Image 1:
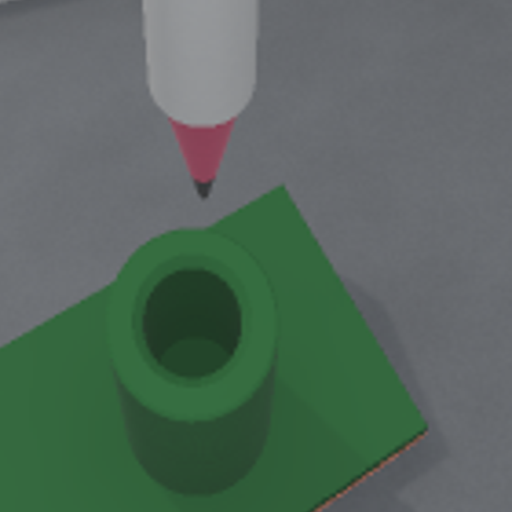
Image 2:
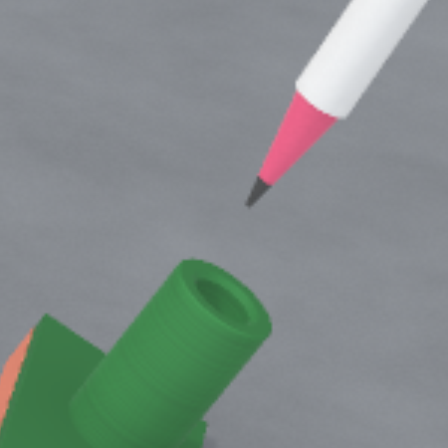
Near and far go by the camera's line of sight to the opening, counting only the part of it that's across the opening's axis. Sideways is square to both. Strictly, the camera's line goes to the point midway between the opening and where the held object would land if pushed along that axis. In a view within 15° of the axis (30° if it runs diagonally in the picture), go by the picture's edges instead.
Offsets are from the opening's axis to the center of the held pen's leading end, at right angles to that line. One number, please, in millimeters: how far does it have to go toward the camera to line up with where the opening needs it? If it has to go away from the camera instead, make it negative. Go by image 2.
+4 mm
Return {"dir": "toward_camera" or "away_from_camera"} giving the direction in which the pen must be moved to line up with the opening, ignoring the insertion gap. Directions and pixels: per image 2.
{"dir": "toward_camera"}
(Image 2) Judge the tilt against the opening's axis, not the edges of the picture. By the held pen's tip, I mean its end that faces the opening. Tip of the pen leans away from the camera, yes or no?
No
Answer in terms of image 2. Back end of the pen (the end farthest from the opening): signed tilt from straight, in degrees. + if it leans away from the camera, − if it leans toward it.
2°
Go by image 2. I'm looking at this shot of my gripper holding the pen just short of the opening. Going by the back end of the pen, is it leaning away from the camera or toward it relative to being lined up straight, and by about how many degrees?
Away from the camera, 2°
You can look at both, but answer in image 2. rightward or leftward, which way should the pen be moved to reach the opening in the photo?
rightward
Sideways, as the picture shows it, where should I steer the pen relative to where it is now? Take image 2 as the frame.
Further right
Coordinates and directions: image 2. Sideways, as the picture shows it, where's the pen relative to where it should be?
Too far left
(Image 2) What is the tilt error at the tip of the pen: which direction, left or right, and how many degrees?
Right, 4°
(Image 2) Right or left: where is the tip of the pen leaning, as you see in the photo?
right
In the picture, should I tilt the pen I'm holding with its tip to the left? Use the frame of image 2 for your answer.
Yes
